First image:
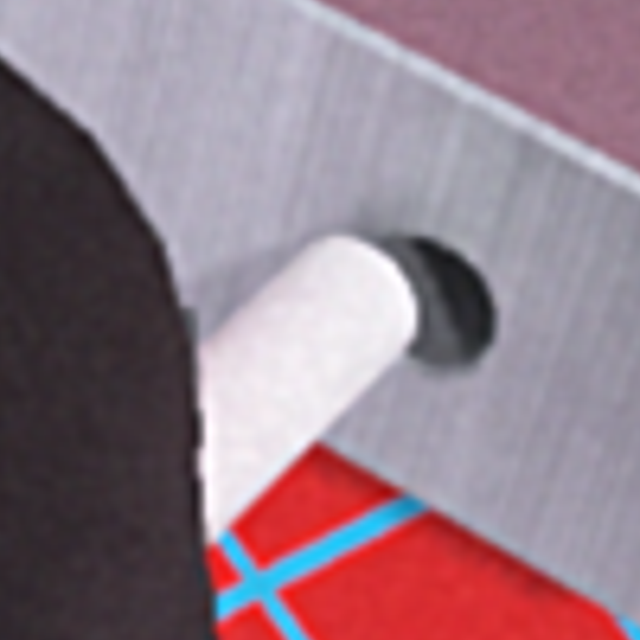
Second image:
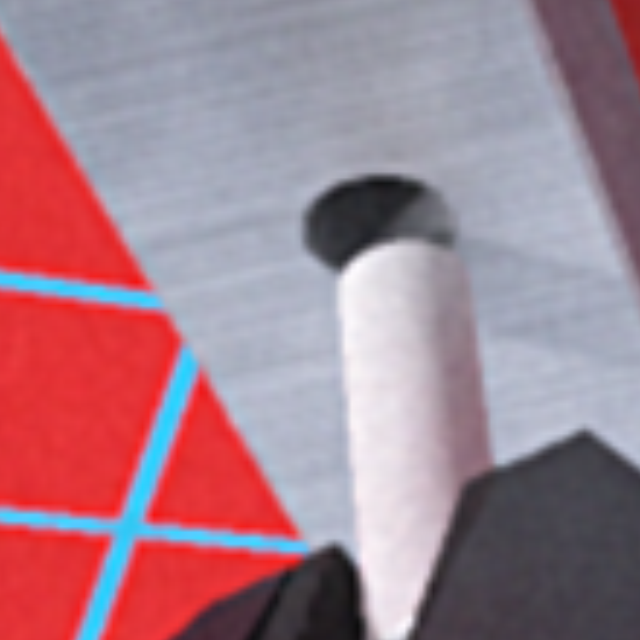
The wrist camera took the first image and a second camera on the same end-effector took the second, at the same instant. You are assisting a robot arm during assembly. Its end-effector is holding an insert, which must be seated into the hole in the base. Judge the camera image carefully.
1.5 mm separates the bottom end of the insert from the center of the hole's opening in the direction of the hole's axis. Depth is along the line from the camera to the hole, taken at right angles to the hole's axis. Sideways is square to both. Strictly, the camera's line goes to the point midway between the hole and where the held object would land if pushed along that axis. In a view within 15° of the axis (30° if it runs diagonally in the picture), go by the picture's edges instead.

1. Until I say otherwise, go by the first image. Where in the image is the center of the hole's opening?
(427, 307)

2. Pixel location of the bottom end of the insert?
(355, 298)

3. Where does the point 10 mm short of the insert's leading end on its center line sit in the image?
(231, 417)

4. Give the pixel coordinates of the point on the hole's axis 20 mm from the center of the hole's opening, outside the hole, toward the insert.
(168, 538)

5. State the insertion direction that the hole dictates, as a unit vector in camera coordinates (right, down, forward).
[0.41, -0.36, 0.84]

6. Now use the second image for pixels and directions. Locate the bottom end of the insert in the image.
(405, 286)

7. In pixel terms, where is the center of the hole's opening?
(380, 228)

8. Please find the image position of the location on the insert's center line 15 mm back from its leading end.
(430, 530)

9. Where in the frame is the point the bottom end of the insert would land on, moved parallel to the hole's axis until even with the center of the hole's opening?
(404, 263)

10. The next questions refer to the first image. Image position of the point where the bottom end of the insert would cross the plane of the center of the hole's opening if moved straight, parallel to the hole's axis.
(373, 283)

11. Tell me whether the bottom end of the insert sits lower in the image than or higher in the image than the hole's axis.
higher

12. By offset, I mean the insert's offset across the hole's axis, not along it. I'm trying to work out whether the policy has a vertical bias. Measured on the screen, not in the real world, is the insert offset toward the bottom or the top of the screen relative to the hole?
Top

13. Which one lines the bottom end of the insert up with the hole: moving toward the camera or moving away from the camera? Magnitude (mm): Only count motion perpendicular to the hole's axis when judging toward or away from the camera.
toward, 1.5 mm

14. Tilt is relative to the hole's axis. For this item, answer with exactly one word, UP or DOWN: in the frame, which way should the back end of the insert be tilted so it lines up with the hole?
UP

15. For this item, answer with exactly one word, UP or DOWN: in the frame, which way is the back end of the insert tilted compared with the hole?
DOWN

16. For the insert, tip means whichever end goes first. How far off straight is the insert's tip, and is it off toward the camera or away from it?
2°, toward the camera

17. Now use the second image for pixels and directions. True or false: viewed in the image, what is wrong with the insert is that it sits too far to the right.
True
